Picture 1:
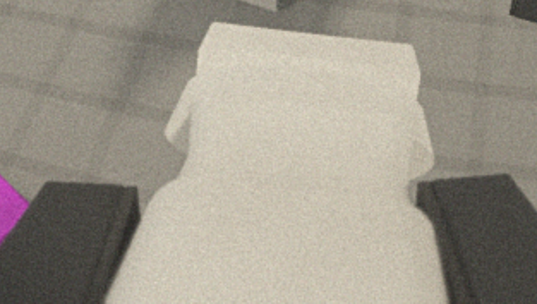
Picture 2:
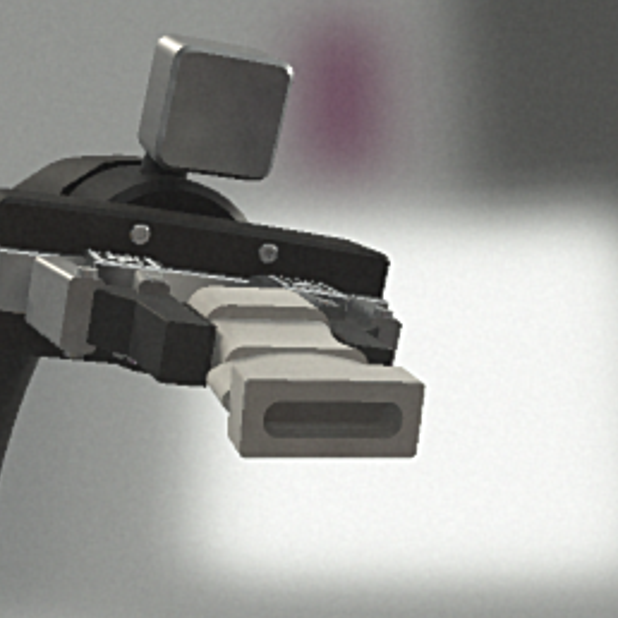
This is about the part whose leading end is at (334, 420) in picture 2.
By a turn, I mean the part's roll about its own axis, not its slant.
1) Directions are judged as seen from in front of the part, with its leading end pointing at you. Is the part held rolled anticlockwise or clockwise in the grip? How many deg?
Anticlockwise, 6.7 degrees

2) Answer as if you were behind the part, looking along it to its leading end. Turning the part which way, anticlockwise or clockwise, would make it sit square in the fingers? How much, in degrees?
Anticlockwise, 6.7 degrees

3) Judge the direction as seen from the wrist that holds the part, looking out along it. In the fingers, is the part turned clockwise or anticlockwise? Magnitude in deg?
Clockwise, 6.7 degrees

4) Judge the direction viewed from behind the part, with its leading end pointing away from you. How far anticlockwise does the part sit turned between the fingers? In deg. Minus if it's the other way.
-6.7
